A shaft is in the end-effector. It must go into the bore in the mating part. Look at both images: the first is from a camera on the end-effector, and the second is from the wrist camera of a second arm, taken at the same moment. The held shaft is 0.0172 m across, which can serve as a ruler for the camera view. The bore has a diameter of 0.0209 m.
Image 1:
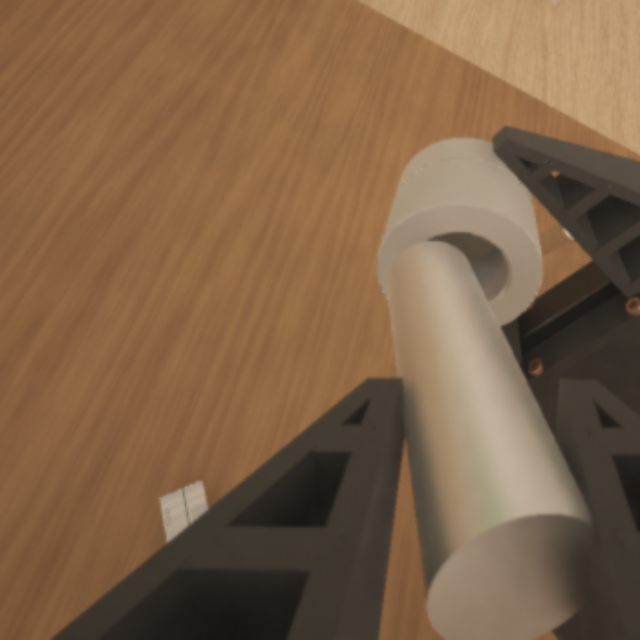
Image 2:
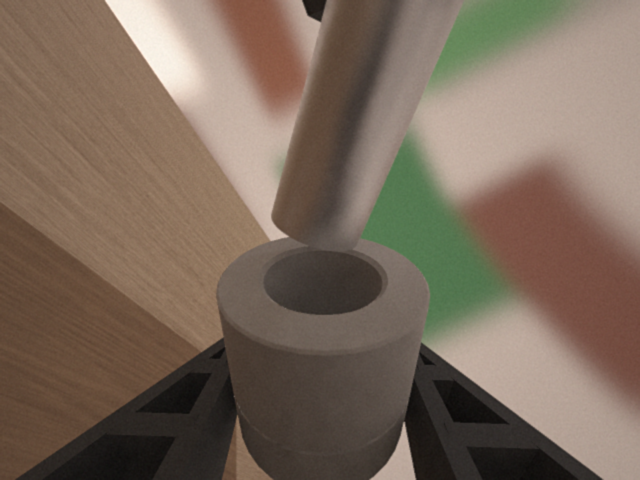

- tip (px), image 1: [429, 280]
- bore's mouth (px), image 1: [459, 275]
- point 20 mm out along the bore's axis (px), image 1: [454, 346]
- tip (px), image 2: [315, 226]
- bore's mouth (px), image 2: [322, 272]
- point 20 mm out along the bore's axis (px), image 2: [324, 155]
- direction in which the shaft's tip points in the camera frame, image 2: [-0.31, 0.85, 0.43]
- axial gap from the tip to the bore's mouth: 6.3 mm
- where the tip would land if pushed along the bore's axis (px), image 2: [315, 255]
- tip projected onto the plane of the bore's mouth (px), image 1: [432, 261]
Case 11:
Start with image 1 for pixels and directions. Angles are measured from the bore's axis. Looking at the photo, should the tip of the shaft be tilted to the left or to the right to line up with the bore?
To the right.
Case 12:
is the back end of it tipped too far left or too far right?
right
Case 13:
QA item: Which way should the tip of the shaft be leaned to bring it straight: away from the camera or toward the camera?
The tip should be leaned 13° toward the camera.
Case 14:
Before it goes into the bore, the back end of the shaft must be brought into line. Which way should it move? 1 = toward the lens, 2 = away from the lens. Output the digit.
2
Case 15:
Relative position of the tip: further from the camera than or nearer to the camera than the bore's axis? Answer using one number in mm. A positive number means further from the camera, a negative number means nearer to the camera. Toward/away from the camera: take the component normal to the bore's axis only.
-3.0
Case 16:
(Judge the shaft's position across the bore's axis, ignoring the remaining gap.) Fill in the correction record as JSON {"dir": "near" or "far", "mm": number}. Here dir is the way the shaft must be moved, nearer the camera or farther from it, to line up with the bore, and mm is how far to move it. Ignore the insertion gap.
{"dir": "far", "mm": 3.0}
